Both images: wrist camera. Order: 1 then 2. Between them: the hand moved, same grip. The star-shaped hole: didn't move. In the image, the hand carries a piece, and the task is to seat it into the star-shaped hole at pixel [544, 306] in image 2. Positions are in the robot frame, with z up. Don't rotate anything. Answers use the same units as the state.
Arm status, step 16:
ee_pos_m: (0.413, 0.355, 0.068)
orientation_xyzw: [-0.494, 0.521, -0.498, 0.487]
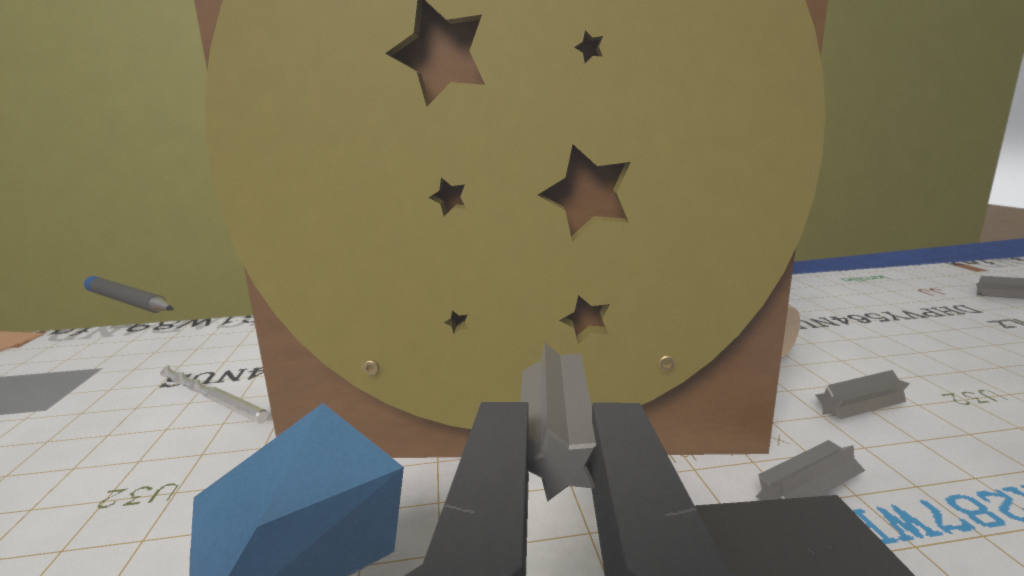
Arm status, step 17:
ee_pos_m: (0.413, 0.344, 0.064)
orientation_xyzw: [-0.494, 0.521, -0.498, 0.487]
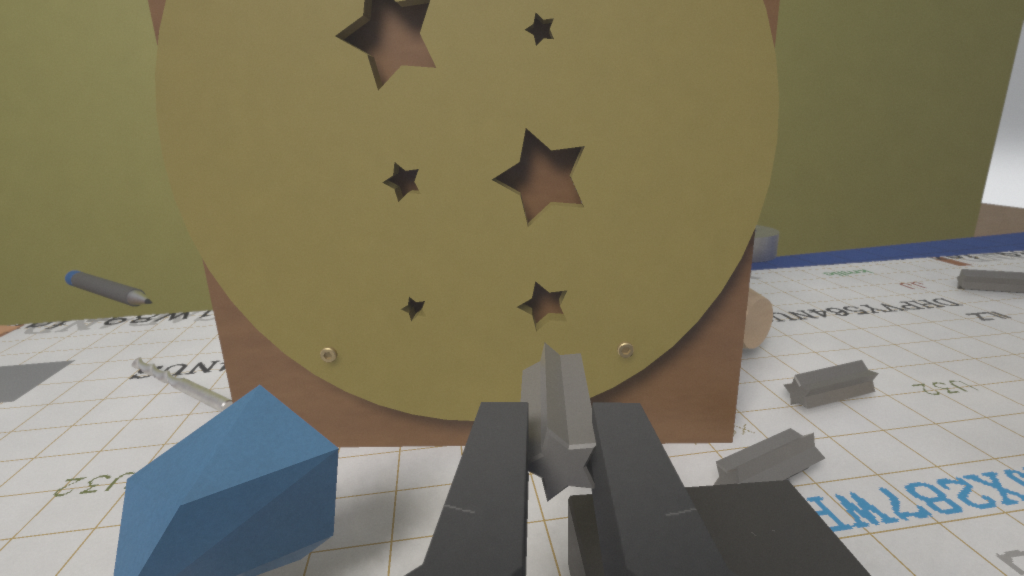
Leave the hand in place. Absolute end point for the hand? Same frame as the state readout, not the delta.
(0.413, 0.344, 0.064)

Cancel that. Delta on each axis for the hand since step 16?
(0.000, -0.011, -0.004)
